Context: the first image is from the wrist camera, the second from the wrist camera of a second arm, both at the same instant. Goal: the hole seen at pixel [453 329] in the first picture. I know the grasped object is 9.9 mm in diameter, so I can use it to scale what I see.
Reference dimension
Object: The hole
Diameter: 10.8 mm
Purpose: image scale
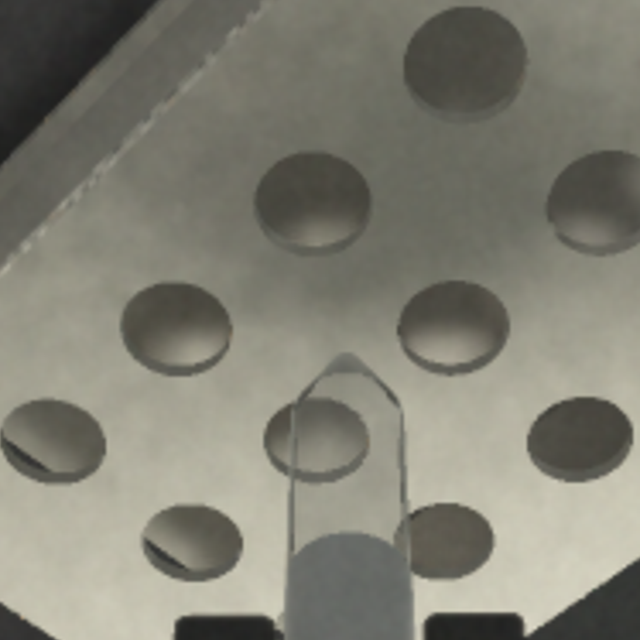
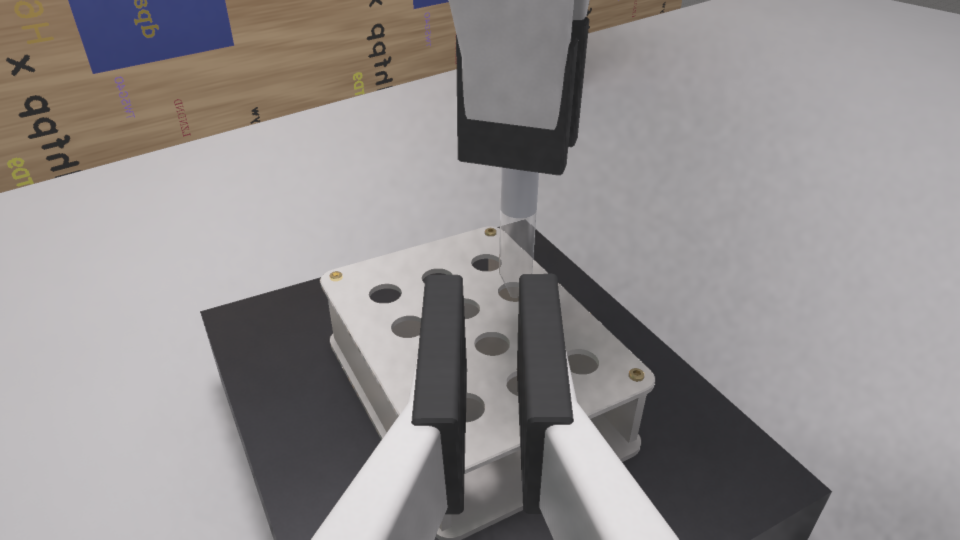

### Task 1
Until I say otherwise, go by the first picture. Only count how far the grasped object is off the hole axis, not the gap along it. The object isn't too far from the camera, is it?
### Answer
No, it isn't.
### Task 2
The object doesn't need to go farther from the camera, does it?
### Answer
Yes, it does.
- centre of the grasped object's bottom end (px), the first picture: (346, 363)
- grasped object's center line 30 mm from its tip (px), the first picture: (348, 580)
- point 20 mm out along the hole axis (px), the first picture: (464, 454)
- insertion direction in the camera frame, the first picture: [0.00, -0.67, 0.74]
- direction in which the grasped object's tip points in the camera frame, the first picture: [0.00, -0.67, 0.74]
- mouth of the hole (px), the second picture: (492, 343)
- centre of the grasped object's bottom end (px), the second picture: (514, 295)
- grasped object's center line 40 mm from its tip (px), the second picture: (520, 176)
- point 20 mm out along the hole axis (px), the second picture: (493, 290)
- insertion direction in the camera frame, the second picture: [-0.02, 0.81, 0.59]
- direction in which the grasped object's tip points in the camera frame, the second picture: [-0.02, 0.81, 0.59]
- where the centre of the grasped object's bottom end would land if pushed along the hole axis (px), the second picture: (513, 324)
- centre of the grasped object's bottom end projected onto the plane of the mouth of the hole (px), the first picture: (345, 295)
